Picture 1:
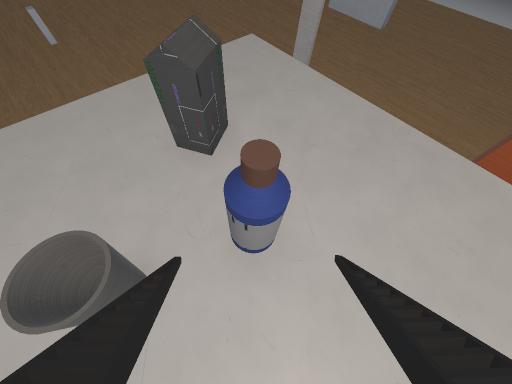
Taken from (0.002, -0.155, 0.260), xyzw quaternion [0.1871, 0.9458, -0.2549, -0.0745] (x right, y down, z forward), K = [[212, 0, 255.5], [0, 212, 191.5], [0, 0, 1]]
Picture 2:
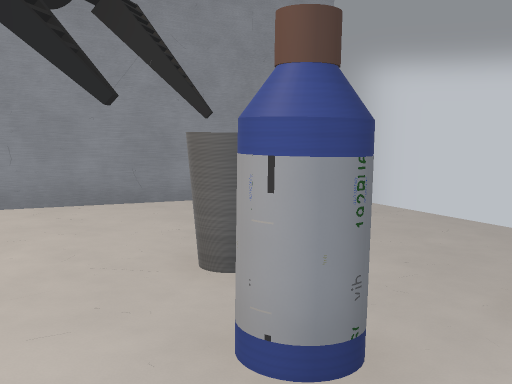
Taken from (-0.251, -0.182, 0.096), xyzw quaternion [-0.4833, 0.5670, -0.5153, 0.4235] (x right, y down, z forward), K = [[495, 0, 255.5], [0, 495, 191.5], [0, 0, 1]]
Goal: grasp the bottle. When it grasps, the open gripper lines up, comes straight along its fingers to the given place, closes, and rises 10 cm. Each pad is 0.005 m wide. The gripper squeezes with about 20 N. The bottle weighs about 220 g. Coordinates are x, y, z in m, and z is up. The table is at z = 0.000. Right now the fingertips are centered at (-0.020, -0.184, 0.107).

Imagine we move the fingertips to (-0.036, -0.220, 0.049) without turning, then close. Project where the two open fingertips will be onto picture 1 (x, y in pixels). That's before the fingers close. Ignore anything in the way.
(203, 233) and (307, 233)

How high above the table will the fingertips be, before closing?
0.049 m

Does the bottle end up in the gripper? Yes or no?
No

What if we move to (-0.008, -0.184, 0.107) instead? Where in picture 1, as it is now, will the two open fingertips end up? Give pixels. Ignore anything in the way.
(163, 266) and (320, 265)

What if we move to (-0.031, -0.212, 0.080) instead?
(194, 231) and (316, 231)
